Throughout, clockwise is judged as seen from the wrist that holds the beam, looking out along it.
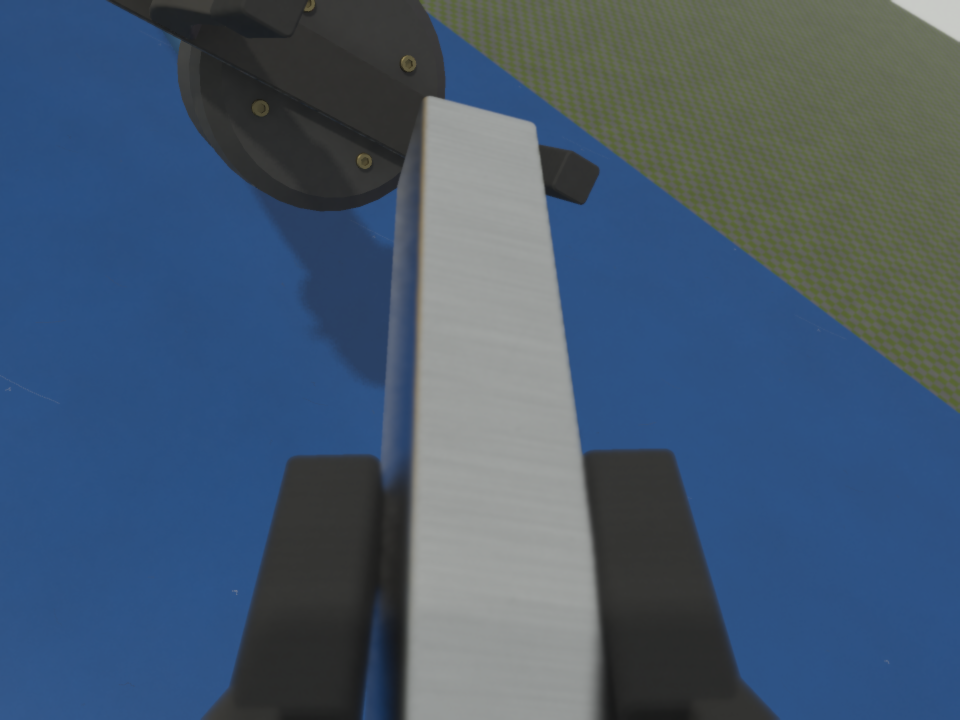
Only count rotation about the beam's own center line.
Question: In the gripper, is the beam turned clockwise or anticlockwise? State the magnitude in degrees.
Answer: 18° clockwise
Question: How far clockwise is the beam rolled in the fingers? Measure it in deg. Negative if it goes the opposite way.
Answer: 18
